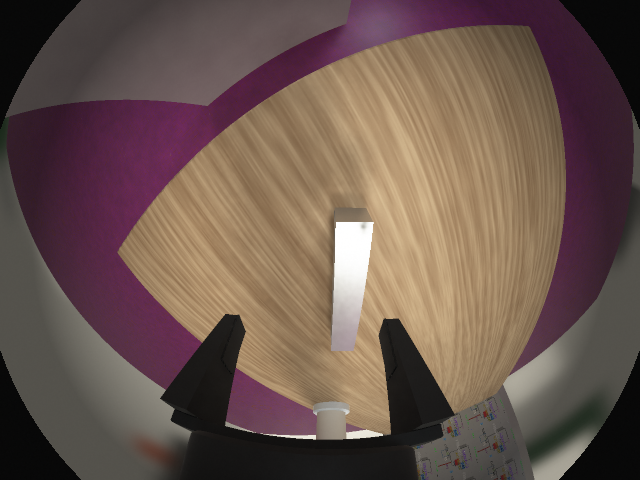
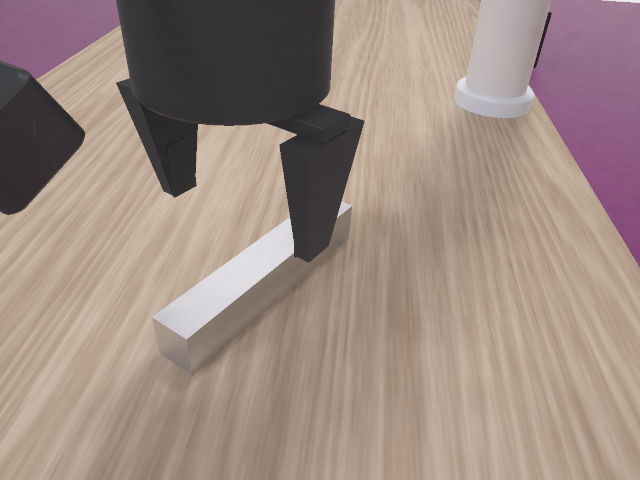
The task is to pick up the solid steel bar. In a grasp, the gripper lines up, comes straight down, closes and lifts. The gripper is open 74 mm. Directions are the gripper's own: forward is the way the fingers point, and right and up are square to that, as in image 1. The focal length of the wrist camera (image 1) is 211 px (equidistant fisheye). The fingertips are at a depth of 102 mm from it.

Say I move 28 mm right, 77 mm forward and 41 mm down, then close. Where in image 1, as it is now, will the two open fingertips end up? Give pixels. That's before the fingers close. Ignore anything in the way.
[307, 288] and [385, 288]

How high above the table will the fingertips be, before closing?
18 mm

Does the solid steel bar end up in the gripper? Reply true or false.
true

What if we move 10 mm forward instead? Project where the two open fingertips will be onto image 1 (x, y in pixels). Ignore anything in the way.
[247, 310] and [377, 313]

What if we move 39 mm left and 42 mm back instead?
[154, 370] and [299, 405]

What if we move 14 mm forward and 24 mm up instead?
[240, 273] and [383, 276]

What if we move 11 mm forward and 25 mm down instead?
[256, 334] and [370, 337]
